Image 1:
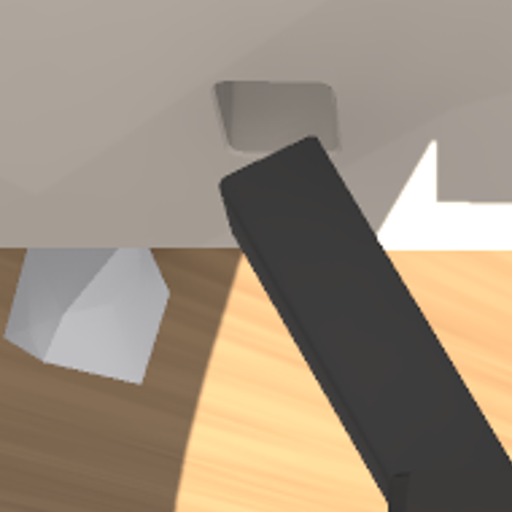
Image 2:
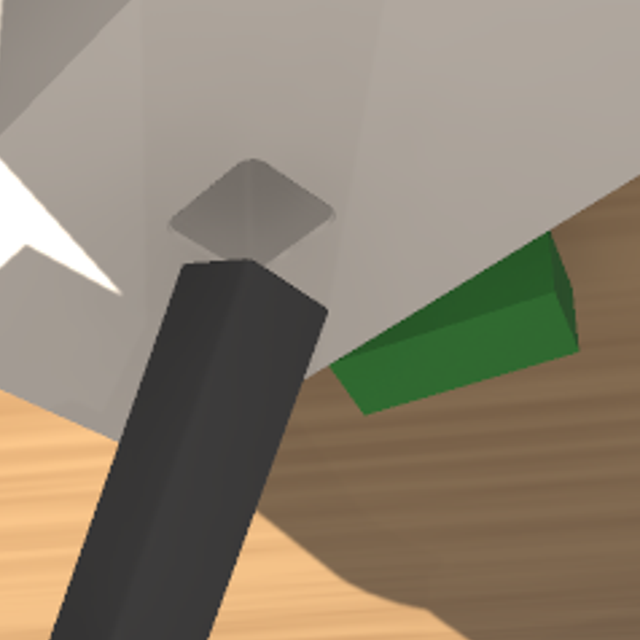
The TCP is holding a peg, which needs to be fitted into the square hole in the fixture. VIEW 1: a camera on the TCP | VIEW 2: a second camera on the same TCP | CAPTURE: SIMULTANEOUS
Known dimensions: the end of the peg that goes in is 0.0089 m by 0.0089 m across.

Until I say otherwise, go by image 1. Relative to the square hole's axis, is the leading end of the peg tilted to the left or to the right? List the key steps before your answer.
Leading end at [272, 185]
20 mm back along its center line: [389, 384]
If it were straight, that would be at [264, 410]
The difference has a component of 124.3 px to the right
At about 12.74 px/mm, that's 124.3 / 12.74 = 9.8 mm
Its rear end leans asin(9.8 / 20) = 29° that way, so its leading end points to the left
Answer: Left
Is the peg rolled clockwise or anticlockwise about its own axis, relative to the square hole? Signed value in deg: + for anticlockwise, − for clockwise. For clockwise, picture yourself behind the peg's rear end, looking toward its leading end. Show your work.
Across its leading end, its midline runs from [224, 209] to [320, 162]
Matched to the square hole, that would run from [224, 209] to [320, 162]
So it's rolled about 0°
Answer: 0
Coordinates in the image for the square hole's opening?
[278, 121]
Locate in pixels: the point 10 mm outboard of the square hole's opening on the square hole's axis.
[274, 227]
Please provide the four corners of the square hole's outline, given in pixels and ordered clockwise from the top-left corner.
[212, 83], [330, 84], [339, 155], [230, 154]
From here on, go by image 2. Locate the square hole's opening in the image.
[250, 221]
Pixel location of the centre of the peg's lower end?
[255, 287]
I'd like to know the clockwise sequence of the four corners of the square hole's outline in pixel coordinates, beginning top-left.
[164, 227], [251, 157], [338, 215], [250, 278]
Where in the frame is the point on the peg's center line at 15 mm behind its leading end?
[186, 476]
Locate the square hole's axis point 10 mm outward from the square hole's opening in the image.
[254, 332]
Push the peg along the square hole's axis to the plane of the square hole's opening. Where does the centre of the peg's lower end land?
[253, 219]
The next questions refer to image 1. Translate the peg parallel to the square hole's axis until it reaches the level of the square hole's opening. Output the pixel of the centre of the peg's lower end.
[275, 121]
